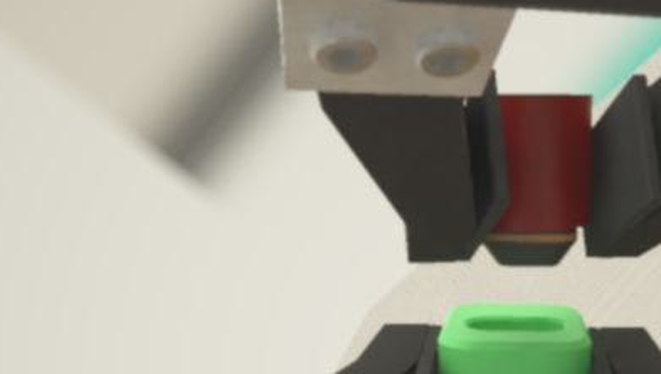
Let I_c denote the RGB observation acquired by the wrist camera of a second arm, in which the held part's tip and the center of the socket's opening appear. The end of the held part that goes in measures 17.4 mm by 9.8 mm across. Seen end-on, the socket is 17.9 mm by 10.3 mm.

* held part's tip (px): (528, 263)
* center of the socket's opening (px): (516, 323)
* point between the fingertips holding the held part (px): (522, 205)
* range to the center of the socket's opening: 14.5 cm
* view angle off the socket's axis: 77 deg
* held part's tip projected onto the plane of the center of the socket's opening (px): (527, 324)
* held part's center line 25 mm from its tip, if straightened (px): (531, 116)
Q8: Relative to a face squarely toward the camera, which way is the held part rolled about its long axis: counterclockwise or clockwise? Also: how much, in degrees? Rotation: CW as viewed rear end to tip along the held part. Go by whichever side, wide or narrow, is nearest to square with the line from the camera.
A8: clockwise, 2 deg
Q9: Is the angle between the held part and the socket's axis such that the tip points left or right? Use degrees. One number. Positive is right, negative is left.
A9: 1
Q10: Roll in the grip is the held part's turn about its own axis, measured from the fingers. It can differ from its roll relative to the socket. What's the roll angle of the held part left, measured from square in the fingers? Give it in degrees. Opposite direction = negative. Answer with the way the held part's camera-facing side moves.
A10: 19
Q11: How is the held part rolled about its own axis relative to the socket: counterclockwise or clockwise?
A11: clockwise
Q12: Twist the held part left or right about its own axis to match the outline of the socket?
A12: right
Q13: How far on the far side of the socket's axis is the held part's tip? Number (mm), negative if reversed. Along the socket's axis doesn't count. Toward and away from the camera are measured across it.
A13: -0.3
